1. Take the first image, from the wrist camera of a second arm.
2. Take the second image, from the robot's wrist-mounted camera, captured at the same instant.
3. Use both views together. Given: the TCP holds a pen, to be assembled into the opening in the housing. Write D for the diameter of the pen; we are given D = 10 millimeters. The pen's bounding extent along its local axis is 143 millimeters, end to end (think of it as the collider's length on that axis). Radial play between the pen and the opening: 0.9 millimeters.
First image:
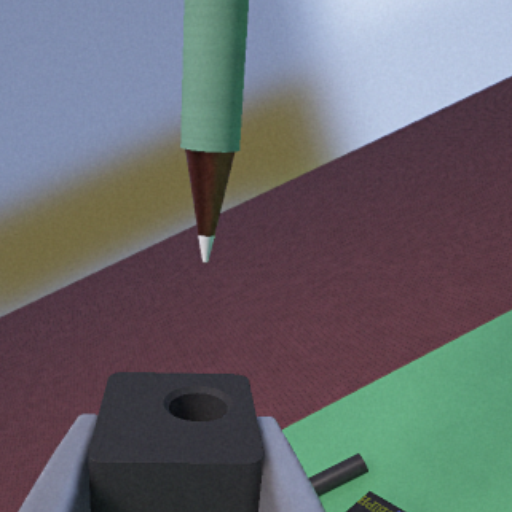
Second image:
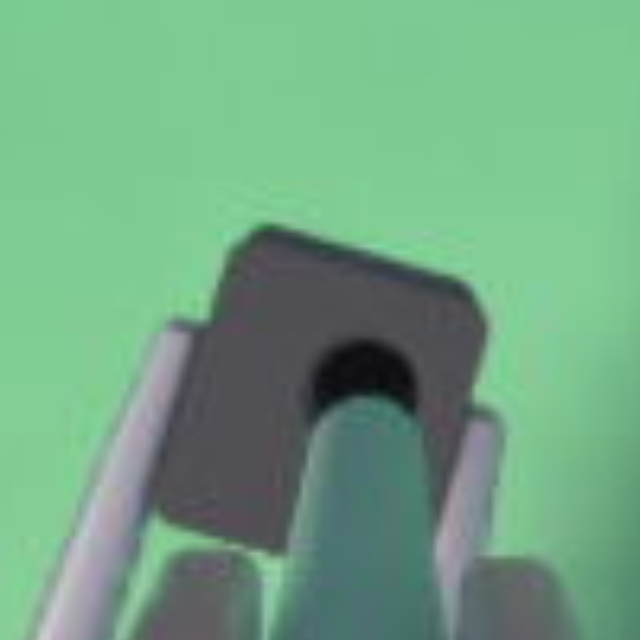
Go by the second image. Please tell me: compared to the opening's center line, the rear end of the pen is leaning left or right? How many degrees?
0 deg

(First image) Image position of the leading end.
[205, 261]

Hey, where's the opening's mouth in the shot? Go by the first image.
[198, 402]

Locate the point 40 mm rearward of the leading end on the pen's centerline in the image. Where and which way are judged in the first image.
[216, 14]

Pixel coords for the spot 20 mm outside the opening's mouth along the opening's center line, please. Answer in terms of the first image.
[202, 309]

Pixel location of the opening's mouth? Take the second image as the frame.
[366, 394]

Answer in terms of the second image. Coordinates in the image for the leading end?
[367, 424]

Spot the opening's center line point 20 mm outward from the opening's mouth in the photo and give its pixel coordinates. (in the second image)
[365, 417]

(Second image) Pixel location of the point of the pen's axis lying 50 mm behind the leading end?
[364, 510]

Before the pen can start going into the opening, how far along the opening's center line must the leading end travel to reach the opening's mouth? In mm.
29.3 mm

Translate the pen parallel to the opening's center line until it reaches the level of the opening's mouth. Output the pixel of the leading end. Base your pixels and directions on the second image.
[369, 389]

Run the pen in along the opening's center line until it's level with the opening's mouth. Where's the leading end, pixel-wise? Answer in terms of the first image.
[199, 401]

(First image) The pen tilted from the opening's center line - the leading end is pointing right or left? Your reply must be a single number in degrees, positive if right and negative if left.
0
